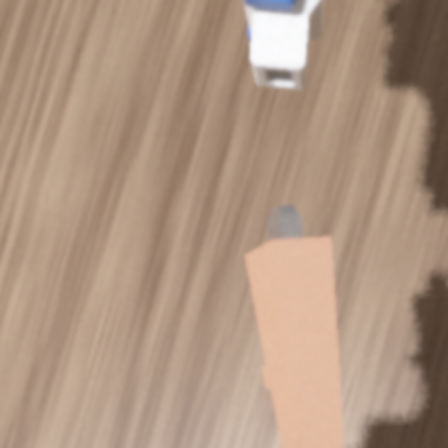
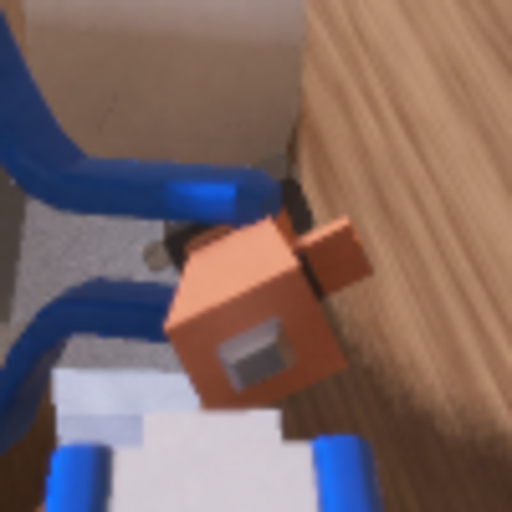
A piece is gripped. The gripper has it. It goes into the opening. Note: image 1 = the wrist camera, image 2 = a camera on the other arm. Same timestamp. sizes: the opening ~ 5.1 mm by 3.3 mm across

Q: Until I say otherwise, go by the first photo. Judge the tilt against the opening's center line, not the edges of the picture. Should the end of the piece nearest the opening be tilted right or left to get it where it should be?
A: right
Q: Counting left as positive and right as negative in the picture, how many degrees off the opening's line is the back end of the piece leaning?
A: -12.4°
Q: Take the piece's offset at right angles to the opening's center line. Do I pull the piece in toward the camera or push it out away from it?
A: Pull it in toward the camera, 3 mm.
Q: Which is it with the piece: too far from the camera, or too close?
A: Too far from the camera, 3 mm.
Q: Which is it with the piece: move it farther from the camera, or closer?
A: Move it closer to the camera, 3 mm.
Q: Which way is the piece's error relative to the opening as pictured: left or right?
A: Right
